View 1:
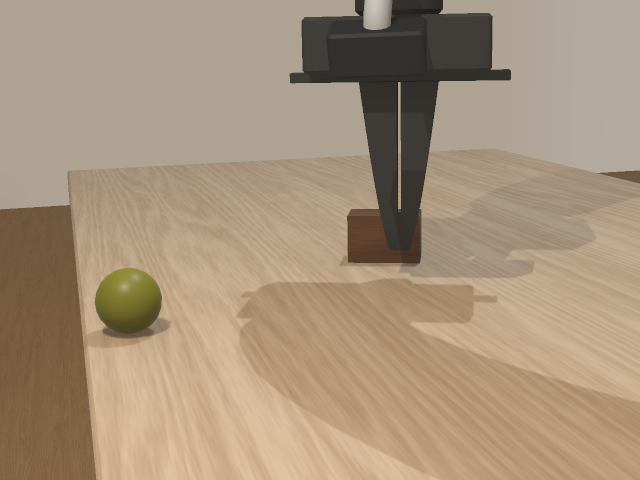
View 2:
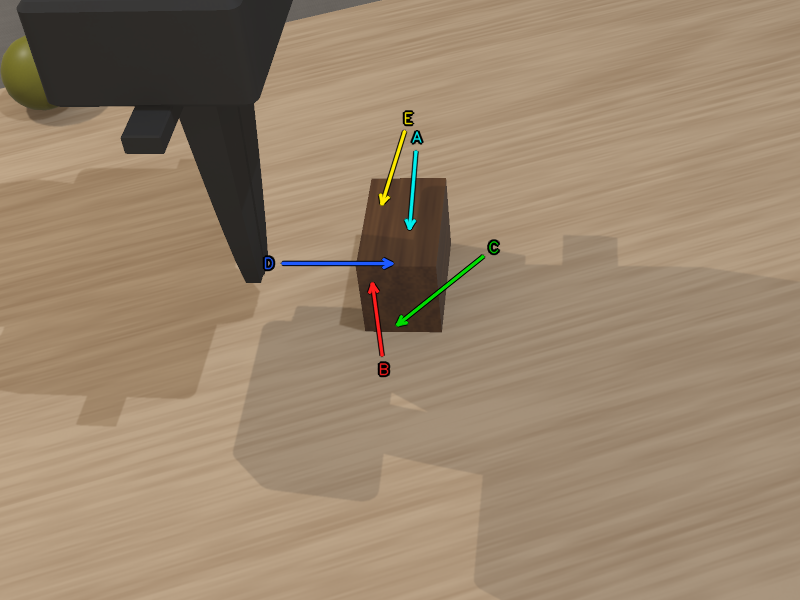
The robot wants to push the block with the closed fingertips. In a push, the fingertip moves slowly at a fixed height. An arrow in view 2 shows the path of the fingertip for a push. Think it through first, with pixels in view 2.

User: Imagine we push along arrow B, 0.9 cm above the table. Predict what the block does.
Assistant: Center of mass: (406, 254)
Path: (382, 355) to (372, 284)
Looking along the push, its line passes 1.3 cm left of the center of mass.
Pushing on the left turns it clockwise.
Answer: It slides, and turns clockwise by about 25° (seen from above).
